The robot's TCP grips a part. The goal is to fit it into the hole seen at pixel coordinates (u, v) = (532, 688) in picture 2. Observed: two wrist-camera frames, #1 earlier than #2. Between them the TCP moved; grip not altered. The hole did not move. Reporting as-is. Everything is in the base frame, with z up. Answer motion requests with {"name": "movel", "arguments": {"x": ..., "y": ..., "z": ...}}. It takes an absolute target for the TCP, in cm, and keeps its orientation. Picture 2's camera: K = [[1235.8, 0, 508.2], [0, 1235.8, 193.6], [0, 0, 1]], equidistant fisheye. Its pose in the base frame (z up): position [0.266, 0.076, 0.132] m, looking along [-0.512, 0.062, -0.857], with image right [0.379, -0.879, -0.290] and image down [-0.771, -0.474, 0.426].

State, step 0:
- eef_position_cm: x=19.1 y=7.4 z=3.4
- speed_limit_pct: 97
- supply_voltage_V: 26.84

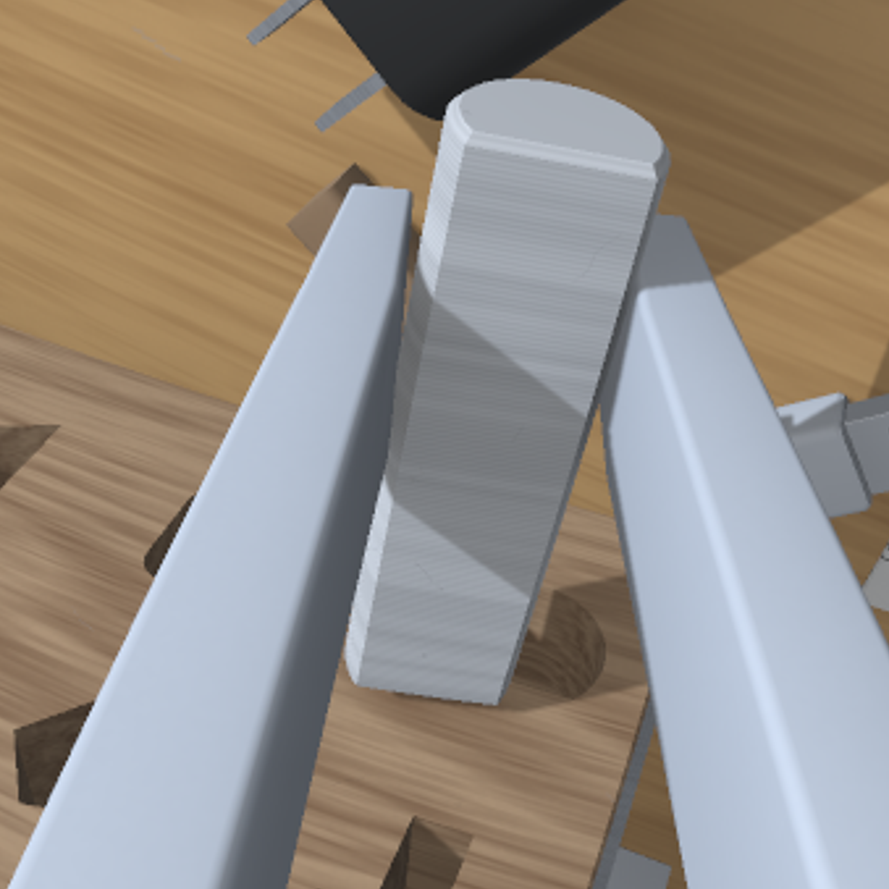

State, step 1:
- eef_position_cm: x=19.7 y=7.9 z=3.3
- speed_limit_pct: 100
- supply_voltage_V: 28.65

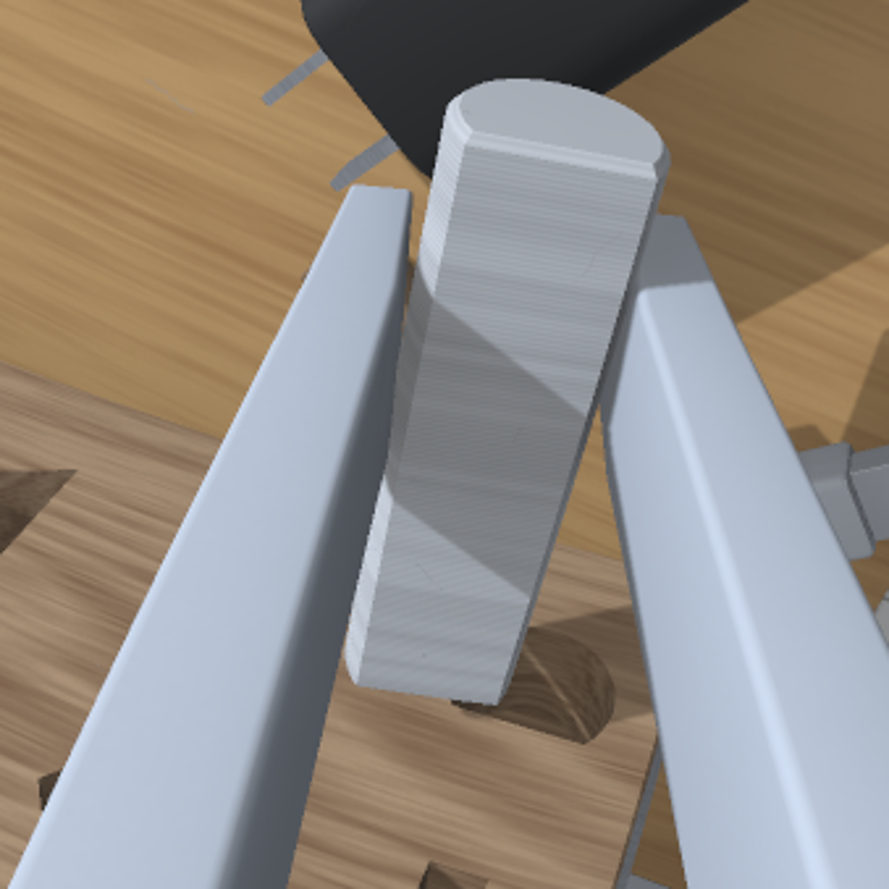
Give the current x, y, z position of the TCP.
x=19.7 y=7.9 z=3.3
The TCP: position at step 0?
x=19.1 y=7.4 z=3.4
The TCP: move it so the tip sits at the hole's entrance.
{"name": "movel", "arguments": {"x": 19.2, "y": 6.6, "z": 2.4}}
